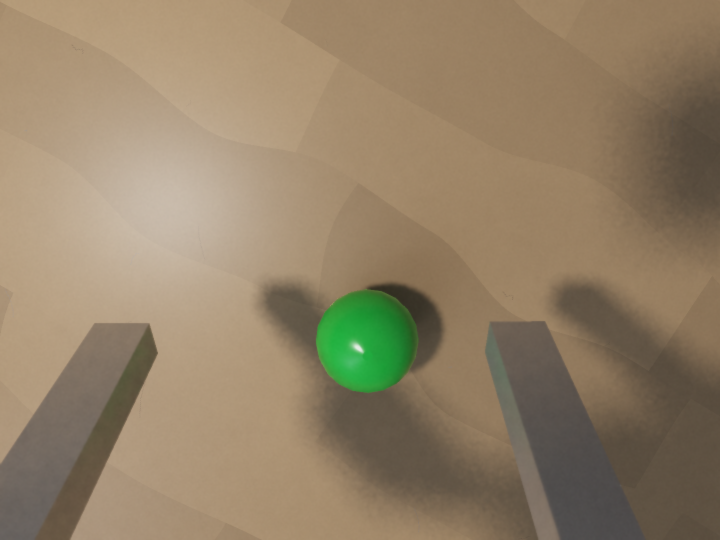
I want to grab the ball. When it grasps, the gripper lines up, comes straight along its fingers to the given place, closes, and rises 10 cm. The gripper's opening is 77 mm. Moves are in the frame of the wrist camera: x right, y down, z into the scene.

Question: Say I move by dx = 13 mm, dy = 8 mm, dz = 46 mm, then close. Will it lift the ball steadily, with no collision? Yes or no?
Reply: Yes

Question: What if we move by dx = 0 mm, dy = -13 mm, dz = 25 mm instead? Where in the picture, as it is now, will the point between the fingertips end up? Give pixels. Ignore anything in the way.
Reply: (327, 277)

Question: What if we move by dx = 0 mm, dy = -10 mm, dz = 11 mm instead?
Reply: (323, 291)

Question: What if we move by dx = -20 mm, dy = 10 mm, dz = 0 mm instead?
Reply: (235, 381)

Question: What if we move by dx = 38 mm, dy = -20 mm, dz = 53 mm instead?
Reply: (446, 257)
